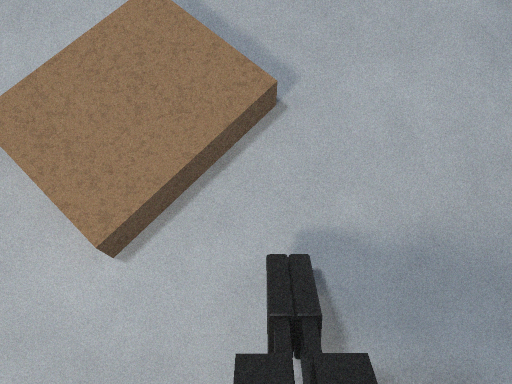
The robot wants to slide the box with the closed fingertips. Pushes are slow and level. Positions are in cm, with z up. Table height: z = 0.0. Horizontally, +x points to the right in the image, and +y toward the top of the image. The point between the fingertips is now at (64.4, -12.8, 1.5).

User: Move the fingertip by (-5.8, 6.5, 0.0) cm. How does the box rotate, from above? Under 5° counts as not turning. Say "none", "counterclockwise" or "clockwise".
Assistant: none

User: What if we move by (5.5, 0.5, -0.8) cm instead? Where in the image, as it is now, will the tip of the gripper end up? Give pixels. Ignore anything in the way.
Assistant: (413, 264)

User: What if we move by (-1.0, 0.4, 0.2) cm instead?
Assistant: (264, 262)

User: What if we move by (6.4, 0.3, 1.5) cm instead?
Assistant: (459, 257)
